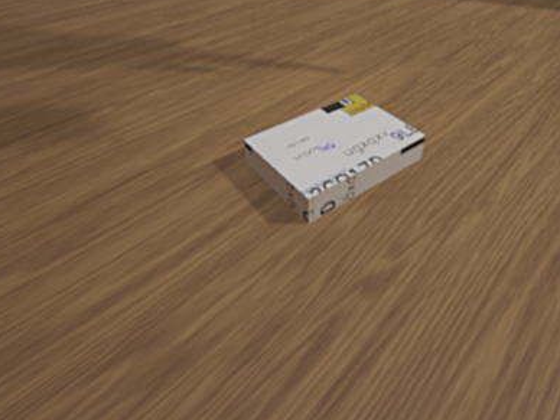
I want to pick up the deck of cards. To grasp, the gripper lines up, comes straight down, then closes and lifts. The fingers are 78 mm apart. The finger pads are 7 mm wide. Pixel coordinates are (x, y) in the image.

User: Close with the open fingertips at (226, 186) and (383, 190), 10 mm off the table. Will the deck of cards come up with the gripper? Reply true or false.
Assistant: false
